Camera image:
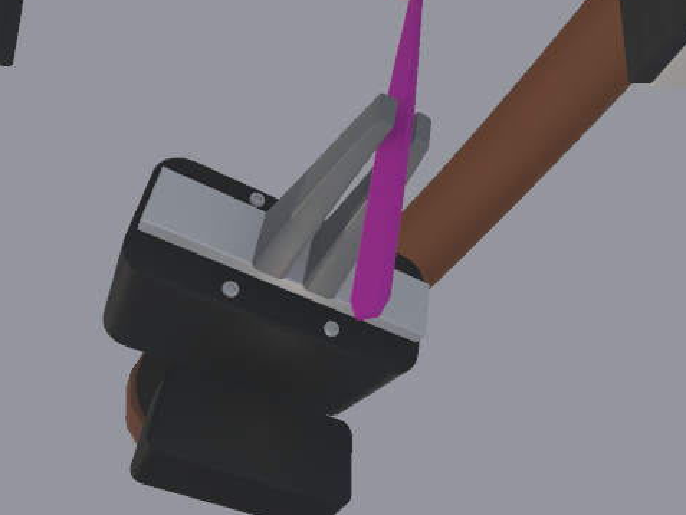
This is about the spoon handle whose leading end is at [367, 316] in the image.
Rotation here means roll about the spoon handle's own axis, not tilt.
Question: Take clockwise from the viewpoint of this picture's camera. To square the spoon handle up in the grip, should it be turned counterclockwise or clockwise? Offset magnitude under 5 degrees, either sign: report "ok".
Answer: counterclockwise
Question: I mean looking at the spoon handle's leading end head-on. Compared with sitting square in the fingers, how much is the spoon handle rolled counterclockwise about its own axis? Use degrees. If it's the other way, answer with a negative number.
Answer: -29.4
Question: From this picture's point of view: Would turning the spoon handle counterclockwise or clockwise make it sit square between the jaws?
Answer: counterclockwise
